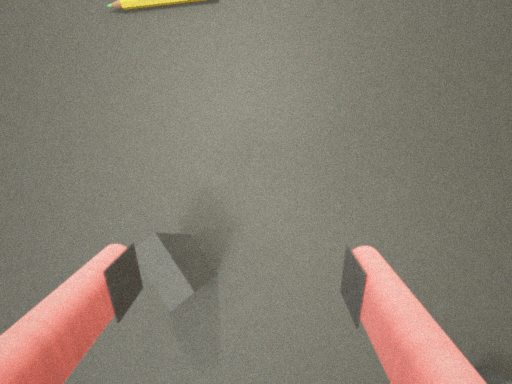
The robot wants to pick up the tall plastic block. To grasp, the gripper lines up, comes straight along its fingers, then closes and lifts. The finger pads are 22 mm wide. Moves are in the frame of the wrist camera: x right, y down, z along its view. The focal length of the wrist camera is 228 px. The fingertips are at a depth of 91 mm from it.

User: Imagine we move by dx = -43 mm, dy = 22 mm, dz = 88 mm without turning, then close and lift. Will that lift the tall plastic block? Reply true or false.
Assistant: true

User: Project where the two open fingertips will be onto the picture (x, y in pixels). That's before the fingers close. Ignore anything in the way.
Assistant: (141, 257) and (244, 258)
